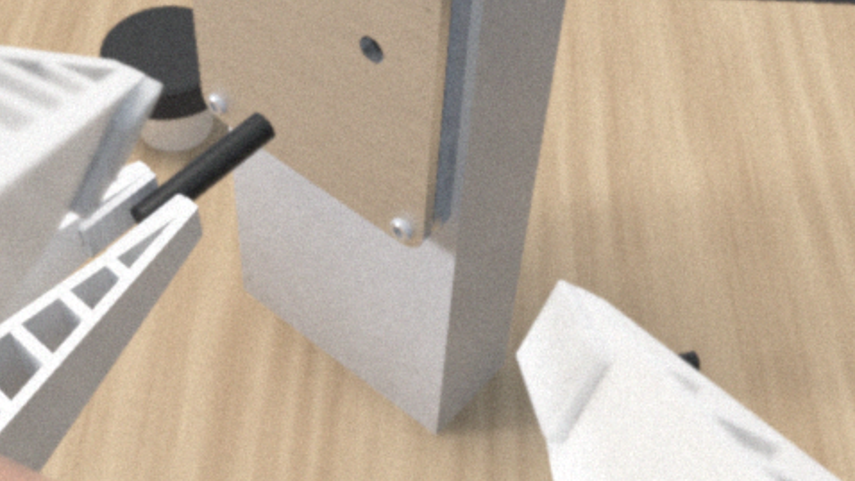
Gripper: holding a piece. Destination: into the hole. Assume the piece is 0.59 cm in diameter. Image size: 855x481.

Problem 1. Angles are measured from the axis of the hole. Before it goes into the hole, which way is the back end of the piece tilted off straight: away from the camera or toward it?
The back end is tilted 4° away from the camera.
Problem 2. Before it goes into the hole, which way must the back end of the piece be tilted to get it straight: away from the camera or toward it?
The back end must be tilted 4° toward the camera.
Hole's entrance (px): (371, 49)
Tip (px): (263, 125)
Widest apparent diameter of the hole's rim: 32 px
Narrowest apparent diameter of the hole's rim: 18 px
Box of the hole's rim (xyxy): [359, 36, 383, 63]
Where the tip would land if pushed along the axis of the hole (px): (367, 46)
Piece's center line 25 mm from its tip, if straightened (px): (162, 203)
